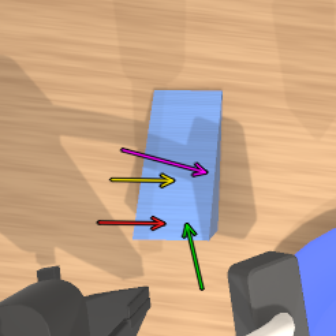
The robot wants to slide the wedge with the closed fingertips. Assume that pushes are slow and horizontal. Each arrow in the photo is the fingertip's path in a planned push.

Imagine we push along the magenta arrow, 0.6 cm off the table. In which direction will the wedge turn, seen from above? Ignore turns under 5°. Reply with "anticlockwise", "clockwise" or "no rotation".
clockwise
